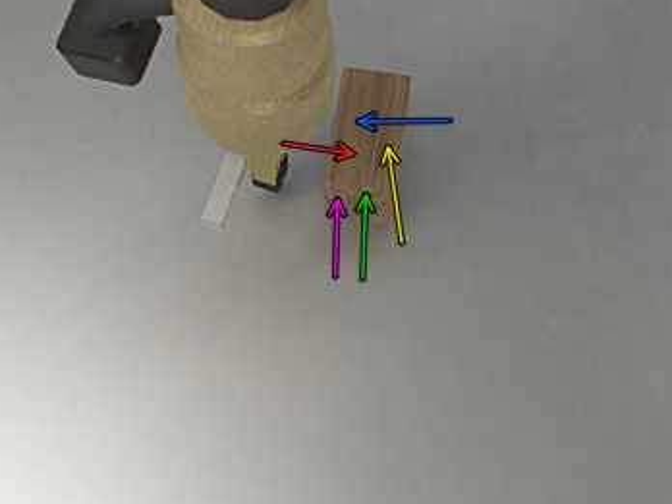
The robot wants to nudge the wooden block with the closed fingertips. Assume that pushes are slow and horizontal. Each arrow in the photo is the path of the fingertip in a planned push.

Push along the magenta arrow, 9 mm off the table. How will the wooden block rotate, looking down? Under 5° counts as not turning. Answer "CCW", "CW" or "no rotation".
CW
